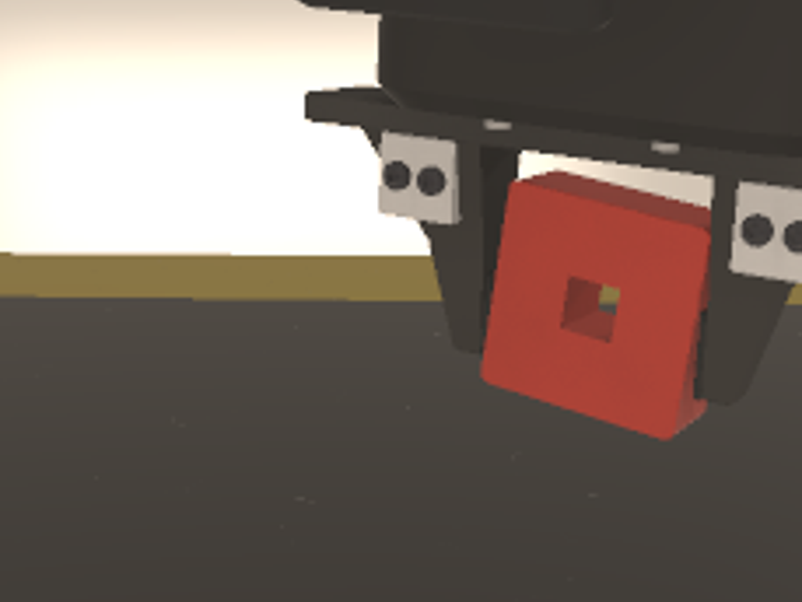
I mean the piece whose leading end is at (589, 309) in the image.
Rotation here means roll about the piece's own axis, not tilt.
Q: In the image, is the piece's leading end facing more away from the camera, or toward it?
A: toward
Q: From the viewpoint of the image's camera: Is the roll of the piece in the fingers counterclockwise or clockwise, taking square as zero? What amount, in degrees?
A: 6° clockwise
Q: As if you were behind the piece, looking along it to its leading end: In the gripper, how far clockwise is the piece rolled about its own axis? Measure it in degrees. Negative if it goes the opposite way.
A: -6
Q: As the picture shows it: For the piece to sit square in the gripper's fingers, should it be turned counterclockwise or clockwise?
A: counterclockwise
